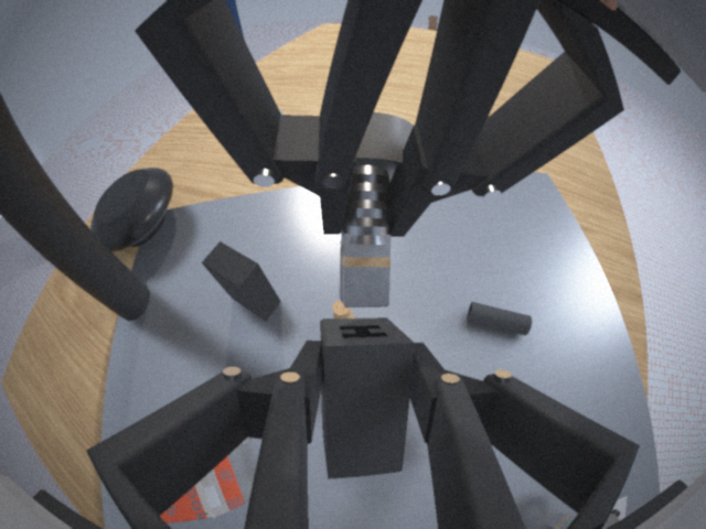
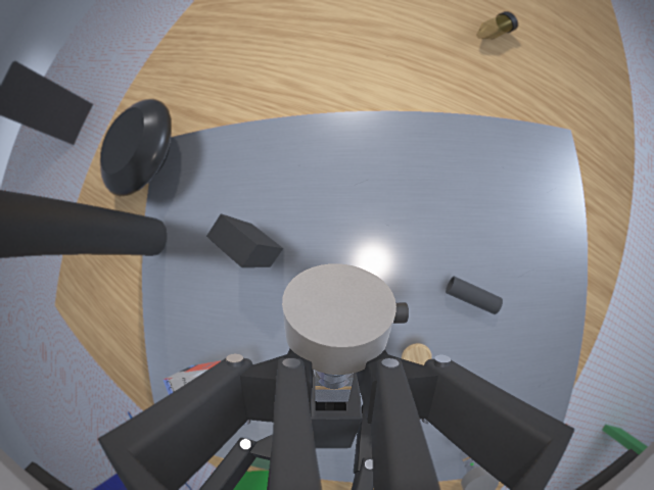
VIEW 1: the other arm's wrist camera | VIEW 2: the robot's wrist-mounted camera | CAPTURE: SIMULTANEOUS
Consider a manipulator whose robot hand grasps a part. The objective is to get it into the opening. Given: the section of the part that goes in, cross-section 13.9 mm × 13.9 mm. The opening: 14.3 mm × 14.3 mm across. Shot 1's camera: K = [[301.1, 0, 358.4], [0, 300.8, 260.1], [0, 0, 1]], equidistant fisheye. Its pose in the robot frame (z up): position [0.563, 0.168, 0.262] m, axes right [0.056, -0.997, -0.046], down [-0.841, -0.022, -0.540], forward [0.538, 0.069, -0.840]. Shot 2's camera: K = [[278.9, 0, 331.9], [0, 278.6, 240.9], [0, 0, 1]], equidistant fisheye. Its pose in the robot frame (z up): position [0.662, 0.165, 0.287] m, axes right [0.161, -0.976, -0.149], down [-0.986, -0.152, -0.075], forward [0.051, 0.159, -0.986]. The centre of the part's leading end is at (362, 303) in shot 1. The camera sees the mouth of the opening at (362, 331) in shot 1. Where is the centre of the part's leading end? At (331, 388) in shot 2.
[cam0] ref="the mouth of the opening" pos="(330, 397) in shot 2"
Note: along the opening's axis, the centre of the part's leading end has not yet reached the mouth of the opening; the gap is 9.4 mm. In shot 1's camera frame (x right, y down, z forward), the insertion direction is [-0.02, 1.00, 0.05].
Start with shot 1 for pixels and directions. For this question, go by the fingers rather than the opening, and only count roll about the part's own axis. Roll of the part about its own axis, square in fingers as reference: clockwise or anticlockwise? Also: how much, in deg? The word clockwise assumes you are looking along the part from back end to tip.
0°

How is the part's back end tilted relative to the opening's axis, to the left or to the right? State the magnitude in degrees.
0°

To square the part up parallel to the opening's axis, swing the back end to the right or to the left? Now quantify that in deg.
0°

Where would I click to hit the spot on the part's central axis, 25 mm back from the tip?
(364, 226)

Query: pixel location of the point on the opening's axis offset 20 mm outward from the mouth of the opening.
(363, 271)

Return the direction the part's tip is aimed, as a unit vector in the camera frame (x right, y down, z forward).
[-0.02, 1.00, 0.05]

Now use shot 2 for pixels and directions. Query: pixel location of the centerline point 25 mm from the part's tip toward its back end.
(334, 358)

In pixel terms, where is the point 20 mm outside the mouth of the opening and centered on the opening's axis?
(332, 377)

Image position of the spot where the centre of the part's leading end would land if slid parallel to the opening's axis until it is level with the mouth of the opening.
(330, 397)

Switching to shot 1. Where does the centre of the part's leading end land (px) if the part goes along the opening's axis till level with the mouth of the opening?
(362, 331)
